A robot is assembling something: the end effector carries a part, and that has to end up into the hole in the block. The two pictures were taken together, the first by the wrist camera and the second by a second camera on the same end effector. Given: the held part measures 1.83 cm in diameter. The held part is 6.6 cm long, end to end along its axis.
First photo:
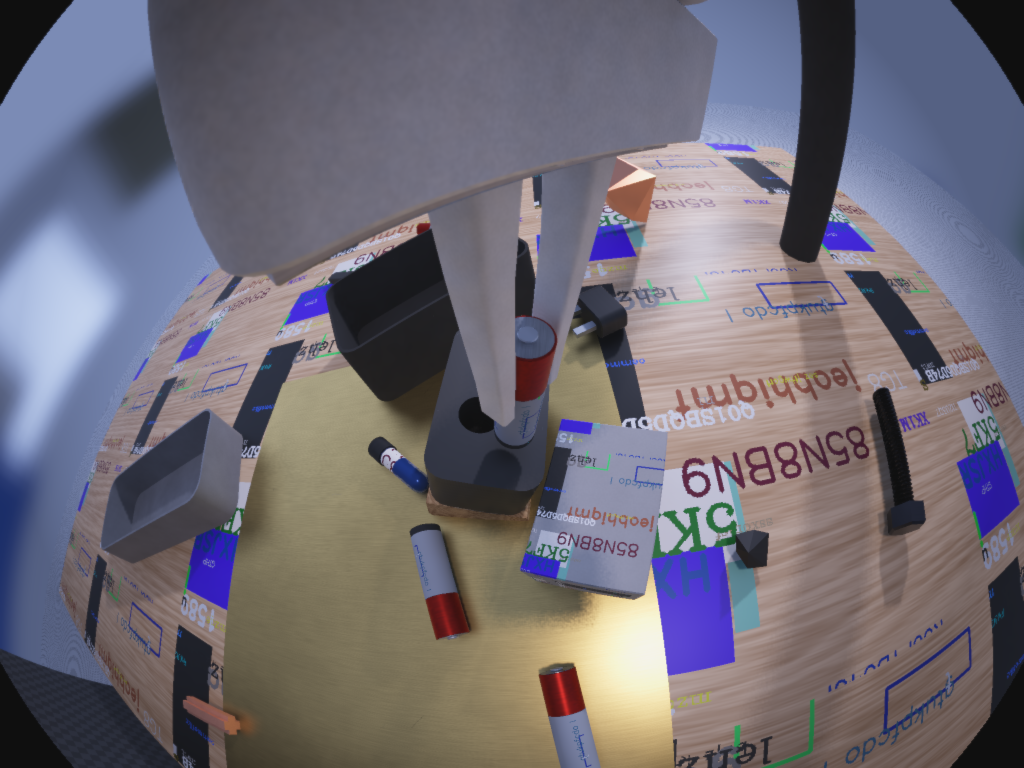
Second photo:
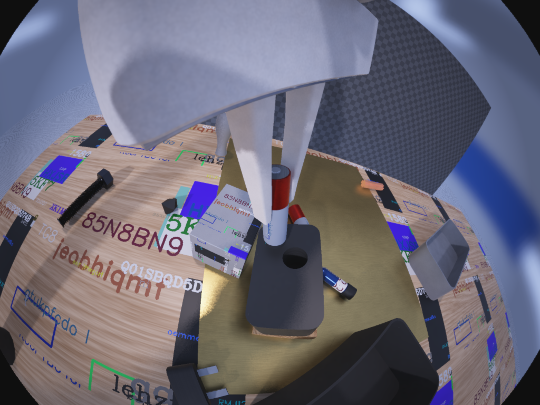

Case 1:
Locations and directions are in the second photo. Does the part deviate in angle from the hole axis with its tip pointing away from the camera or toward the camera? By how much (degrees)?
Toward, 2 deg
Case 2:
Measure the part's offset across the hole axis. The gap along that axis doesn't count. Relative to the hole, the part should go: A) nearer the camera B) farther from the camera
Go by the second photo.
A
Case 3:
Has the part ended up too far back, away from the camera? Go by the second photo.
Yes
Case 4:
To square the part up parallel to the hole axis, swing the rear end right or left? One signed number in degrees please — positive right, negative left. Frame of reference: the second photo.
-5
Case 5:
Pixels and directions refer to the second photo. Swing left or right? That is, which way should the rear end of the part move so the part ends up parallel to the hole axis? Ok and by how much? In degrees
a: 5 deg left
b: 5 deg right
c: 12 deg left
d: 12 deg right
a
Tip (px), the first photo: (514, 430)
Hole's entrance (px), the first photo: (479, 414)
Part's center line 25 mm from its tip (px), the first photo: (518, 403)
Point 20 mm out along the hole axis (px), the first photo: (482, 391)
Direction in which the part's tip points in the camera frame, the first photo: [-0.06, 0.54, 0.84]
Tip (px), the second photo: (274, 240)
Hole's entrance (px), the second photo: (295, 257)
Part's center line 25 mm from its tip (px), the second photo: (275, 218)
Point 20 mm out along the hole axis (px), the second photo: (295, 244)
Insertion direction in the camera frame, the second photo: [0.09, 0.72, 0.69]
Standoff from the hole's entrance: 9 mm
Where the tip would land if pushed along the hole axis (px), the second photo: (275, 246)
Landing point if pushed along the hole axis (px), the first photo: (511, 439)
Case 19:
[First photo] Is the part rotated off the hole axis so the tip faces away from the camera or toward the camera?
Away
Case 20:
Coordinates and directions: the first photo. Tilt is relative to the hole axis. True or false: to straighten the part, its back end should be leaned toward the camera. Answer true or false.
false
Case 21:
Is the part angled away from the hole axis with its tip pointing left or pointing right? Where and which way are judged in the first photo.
Right
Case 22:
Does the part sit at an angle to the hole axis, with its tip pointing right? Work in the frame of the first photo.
Yes
